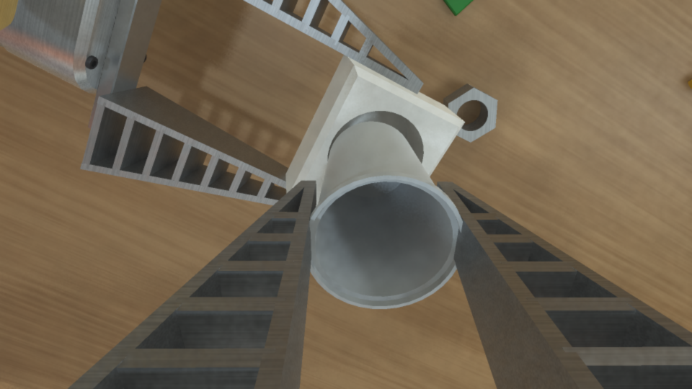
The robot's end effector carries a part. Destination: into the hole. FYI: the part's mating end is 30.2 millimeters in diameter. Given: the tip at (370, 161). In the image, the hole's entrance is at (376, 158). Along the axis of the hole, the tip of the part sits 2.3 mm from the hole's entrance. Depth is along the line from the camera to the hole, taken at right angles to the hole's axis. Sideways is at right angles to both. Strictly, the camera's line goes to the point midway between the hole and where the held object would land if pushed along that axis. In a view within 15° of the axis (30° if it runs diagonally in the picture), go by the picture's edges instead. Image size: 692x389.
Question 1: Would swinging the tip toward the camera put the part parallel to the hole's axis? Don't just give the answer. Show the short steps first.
If it were straight, the part would be seen about 27° from end-on
It's seen about 23° from end-on
Its rear end leans 27 - 23 = 4° toward the camera, so its tip points away from the camera
Final answer: yes

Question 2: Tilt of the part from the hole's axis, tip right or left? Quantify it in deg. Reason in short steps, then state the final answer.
Tip at (370, 161)
50 mm back along its center line: (383, 239)
If it were straight, that would be at (409, 243)
The difference has a component of 21.7 px left
At about 3.95 px/mm, that's 21.7 / 3.95 = 5.5 mm
Its rear end leans asin(5.5 / 50) = 6° that way, so its tip points right
Final answer: 6° right

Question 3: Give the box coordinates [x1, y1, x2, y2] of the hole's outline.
[327, 110, 423, 200]

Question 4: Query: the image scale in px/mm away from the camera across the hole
2.4

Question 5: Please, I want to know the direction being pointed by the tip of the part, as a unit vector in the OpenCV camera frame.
[-0.02, -0.46, 0.89]

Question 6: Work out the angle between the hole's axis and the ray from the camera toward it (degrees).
27

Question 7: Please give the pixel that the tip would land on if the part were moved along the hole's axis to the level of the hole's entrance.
(369, 159)
